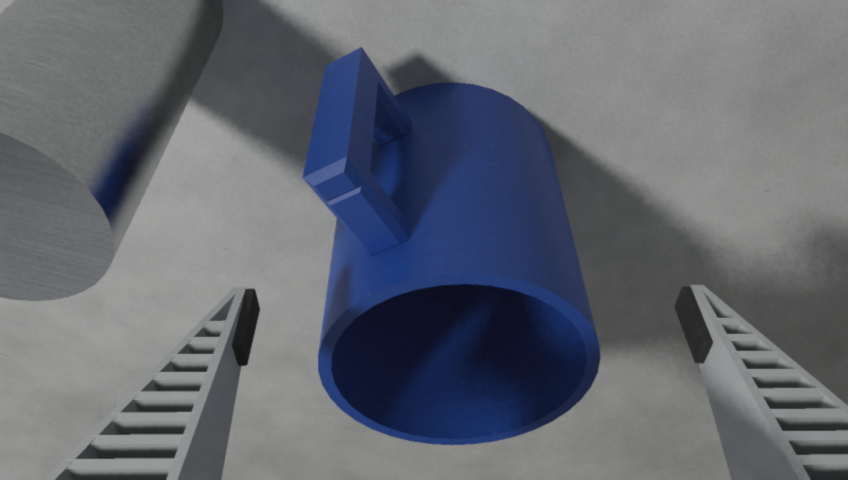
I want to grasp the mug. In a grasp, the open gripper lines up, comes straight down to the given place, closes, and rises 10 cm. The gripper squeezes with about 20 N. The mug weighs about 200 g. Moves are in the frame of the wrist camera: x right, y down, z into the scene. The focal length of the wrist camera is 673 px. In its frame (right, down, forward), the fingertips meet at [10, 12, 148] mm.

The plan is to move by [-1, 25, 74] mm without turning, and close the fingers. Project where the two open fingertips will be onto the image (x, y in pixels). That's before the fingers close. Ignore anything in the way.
[311, 355] and [591, 354]

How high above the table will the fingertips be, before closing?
56 mm

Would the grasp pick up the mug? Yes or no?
No
